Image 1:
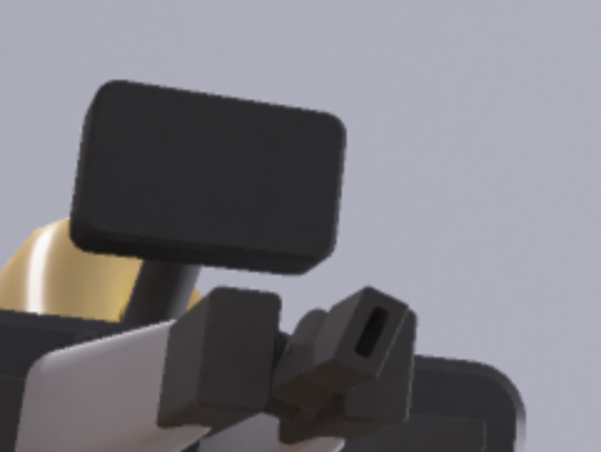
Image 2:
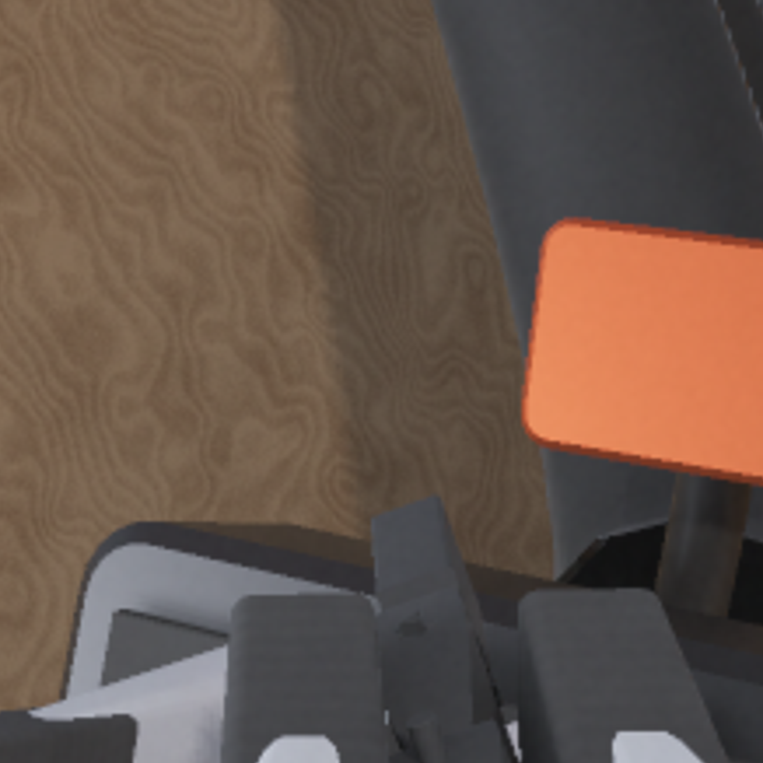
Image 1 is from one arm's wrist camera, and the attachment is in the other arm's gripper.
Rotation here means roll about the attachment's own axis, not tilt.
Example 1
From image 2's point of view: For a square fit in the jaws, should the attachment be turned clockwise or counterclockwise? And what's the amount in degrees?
clockwise, 19°
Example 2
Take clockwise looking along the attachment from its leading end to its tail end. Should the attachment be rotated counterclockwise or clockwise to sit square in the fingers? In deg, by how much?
counterclockwise, 19°
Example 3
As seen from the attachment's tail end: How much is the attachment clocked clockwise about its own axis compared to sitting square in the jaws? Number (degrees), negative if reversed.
-19
